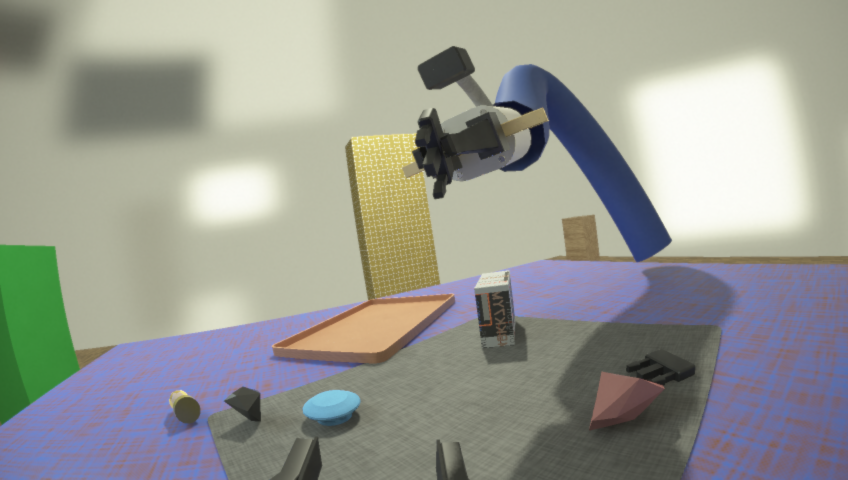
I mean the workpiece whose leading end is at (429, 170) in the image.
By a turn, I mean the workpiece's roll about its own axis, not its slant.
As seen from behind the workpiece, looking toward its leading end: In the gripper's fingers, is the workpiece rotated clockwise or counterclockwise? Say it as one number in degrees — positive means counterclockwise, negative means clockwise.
15
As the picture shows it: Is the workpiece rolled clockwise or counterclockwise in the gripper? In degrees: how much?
Clockwise, 15°
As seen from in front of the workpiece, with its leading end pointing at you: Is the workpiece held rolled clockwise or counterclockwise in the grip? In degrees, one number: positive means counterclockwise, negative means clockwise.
-15
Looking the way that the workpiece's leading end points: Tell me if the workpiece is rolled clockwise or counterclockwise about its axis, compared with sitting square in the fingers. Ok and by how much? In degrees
Counterclockwise, 15°
